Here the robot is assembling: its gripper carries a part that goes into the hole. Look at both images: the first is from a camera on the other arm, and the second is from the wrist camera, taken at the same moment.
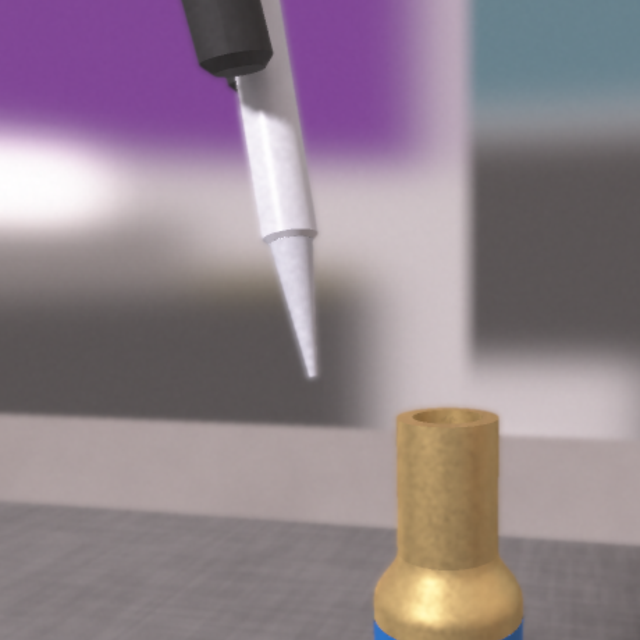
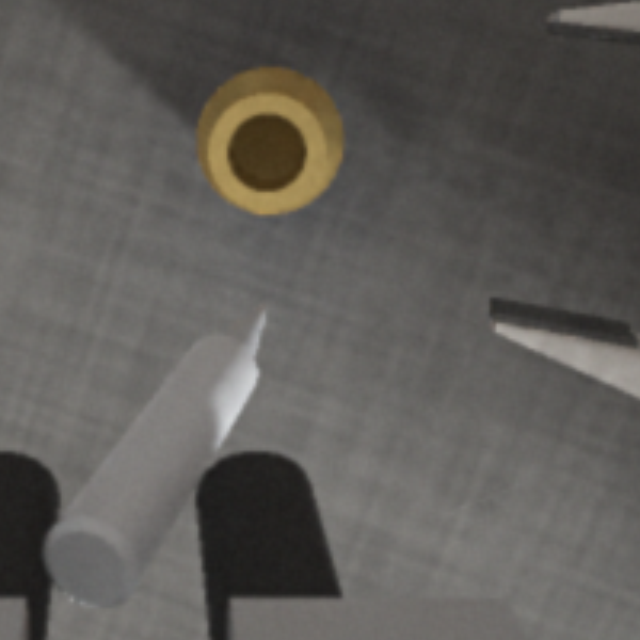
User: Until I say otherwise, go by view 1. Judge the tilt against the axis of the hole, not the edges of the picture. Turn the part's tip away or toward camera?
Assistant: away

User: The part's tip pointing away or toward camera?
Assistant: toward

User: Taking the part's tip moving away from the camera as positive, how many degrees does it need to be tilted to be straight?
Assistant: 11°

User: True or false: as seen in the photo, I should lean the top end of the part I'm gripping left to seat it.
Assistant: False

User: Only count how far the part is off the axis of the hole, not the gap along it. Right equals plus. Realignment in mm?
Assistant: 24 mm

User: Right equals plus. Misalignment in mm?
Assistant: -24 mm

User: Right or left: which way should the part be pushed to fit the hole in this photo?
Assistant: It should be pushed to the right.
